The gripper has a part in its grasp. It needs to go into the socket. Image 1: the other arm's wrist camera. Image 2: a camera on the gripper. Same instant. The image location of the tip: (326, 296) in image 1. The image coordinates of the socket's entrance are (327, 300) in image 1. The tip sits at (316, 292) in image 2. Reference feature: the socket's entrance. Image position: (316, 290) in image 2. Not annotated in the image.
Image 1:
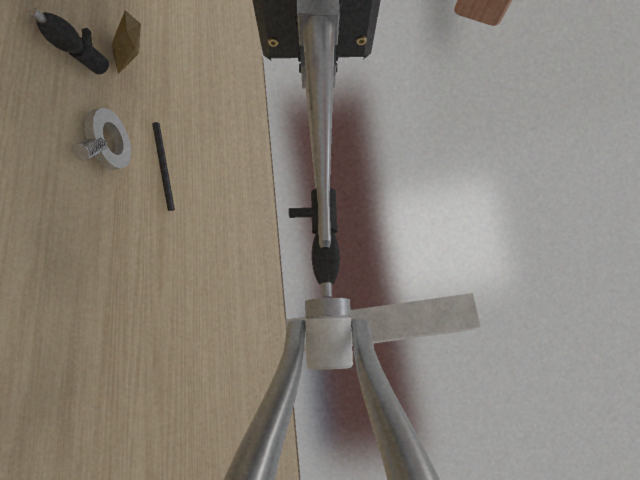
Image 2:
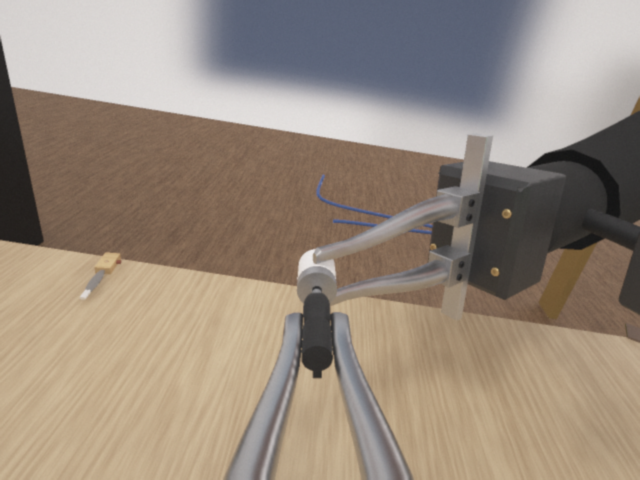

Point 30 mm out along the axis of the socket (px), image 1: (325, 223)
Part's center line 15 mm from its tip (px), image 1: (325, 257)
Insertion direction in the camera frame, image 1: [0.03, 0.97, -0.24]
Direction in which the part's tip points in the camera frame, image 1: [0.03, 0.97, -0.24]
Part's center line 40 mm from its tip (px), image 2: (317, 355)
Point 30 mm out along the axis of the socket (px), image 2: (317, 333)
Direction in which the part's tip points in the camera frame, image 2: [-0.02, -0.39, 0.92]
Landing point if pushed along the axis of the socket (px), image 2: (316, 290)
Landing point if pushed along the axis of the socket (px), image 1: (327, 300)
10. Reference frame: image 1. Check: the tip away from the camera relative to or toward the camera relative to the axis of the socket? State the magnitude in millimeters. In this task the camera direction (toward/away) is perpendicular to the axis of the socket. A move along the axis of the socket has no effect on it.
0 mm
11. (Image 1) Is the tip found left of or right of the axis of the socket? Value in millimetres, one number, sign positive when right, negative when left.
0
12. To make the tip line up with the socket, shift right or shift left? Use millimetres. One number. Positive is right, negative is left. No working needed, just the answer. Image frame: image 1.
0
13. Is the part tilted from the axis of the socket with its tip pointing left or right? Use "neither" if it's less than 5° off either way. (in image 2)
neither
